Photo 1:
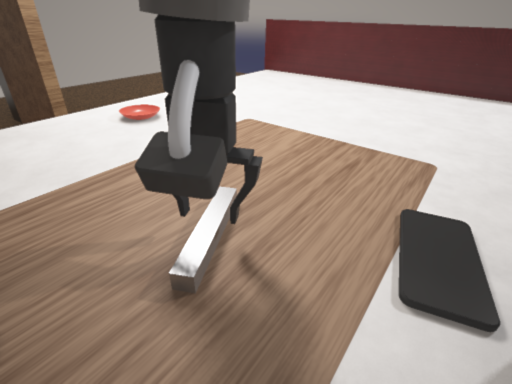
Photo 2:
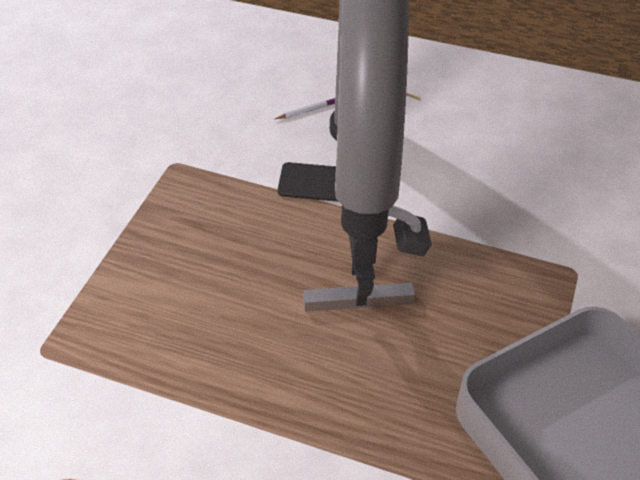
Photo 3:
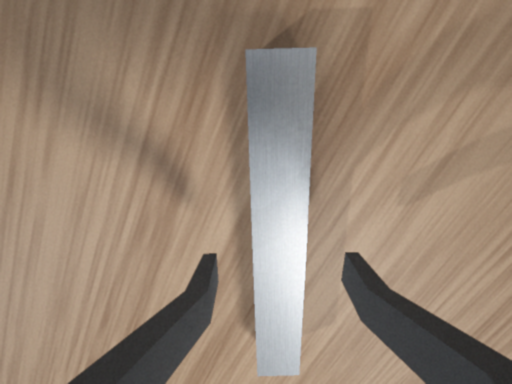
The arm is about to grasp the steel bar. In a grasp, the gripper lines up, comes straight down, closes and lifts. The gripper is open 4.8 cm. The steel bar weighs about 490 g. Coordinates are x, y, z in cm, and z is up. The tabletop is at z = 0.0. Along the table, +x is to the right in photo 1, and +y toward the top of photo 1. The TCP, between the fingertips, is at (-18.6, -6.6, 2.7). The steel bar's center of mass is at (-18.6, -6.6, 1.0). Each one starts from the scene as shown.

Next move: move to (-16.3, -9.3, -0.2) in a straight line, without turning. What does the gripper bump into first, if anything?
The steel bar

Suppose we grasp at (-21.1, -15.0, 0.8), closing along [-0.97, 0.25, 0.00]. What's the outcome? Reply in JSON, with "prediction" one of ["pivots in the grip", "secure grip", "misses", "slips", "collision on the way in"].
{"prediction": "misses"}

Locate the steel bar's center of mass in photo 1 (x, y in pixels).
(210, 230)

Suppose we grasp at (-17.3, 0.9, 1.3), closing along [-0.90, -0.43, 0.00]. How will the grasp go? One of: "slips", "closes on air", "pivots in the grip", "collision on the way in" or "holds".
slips

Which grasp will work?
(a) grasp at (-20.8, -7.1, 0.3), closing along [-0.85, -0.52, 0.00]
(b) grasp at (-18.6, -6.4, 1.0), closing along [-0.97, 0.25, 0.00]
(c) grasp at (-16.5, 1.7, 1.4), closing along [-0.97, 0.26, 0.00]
(b)

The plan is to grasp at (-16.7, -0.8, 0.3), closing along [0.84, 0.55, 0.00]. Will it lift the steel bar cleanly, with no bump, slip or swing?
No.

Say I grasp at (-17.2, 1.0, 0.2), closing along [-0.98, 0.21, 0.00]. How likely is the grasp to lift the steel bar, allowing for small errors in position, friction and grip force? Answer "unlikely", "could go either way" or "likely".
could go either way
